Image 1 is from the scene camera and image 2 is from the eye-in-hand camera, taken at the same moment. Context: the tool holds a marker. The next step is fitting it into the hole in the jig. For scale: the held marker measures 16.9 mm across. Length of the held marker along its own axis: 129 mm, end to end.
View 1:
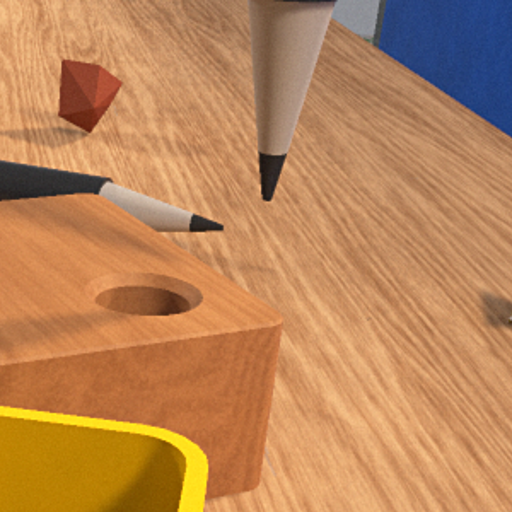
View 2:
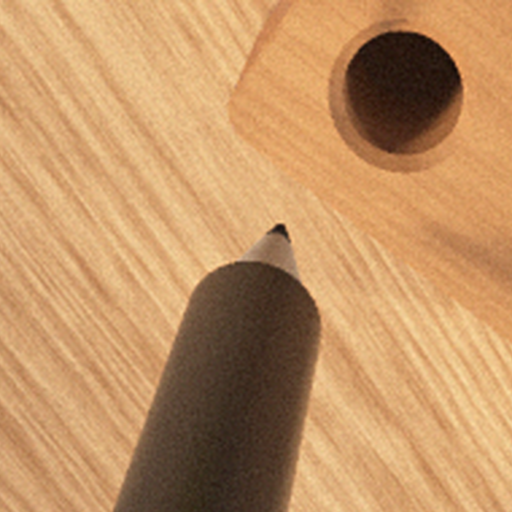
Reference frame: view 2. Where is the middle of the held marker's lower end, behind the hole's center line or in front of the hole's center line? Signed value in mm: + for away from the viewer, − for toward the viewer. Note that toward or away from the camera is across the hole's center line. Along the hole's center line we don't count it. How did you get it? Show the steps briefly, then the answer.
View 2: leading end at x=280, y=229, hole at x=402, y=98
View 1: leading end at x=266, y=199, hole at x=143, y=293
Let g be the gap along the axis, d the offset away from view 2's camera, and s the offset to the right in view 2
s ≈ -12.2 mm
In view 2 it looks 20.0 mm out along the axis: 0.28 g + 0.96 d + 0.08 s = 20.0
In view 1 it looks 18.0 mm out along the axis: 0.93 g + 0.28 d + 0.23 s = 18.0
Solving: g = 17.3 mm, d = 16.8 mm
Final answer: 16.8

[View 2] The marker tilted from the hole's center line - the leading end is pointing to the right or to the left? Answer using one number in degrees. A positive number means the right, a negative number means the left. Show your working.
Leading end at x=280, y=229
50 mm back along its center line: x=239, y=379
If it were straight, that would be at x=235, y=381
The difference has a component of 3.6 px to the right
At about 8.78 px/mm, that's 3.6 / 8.78 = 0.4 mm
Its tail end leans asin(0.4 / 50) = 0° that way
Final answer: 0

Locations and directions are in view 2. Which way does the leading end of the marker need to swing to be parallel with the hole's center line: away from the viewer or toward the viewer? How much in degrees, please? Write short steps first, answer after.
Leading end at x=280, y=229
50 mm back along its center line: x=239, y=379
If it were straight, that would be at x=235, y=381
The difference has a component of 2.3 px toward the viewer
At about 7.9 px/mm, that's 2.3 / 7.9 = 0.3 mm
Its tail end leans asin(0.3 / 50) = 0° that way
Final answer: 0°

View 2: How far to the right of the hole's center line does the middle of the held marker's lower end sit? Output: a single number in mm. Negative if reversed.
-12.2

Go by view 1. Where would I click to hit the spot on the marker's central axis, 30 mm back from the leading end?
x=288, y=23

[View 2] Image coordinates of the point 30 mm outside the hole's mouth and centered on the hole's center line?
x=390, y=166

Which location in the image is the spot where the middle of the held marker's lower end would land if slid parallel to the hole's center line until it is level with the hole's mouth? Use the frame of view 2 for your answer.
x=292, y=187

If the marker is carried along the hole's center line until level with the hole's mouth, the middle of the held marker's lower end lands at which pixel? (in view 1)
x=254, y=290

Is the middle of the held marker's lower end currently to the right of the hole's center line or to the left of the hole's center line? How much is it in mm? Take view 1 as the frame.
right, 19.8 mm

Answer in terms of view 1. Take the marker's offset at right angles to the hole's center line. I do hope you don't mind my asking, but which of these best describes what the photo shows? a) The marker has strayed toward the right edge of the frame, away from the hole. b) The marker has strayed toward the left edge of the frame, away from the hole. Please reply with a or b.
a

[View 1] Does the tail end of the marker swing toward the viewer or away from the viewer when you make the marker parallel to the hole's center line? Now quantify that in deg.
0°
